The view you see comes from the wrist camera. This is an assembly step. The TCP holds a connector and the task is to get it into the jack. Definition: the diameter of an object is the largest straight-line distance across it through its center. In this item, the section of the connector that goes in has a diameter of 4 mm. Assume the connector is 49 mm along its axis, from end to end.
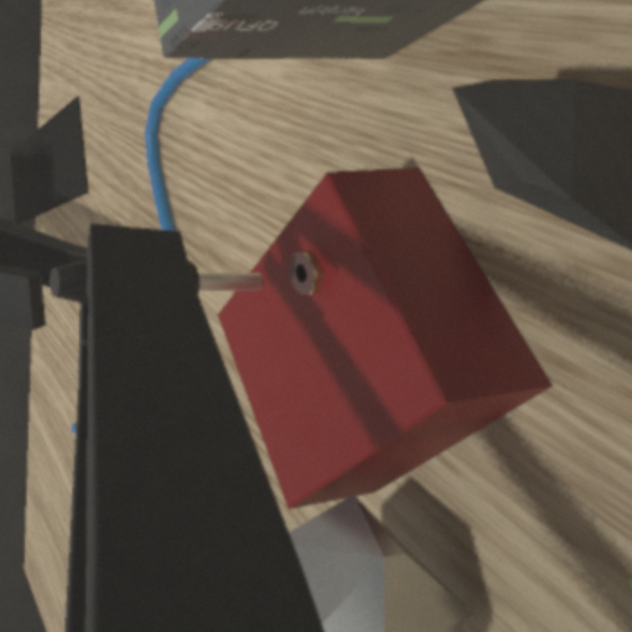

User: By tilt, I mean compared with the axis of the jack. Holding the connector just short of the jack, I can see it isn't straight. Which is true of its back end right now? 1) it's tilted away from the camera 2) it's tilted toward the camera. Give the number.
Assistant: 2
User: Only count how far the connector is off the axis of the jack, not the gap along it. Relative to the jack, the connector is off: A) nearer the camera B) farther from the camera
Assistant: B
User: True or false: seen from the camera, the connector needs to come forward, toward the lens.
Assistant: True
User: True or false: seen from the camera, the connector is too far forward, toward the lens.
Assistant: False
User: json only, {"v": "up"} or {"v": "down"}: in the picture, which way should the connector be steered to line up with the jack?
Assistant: {"v": "up"}
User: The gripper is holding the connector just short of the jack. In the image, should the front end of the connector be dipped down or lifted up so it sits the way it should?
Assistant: up
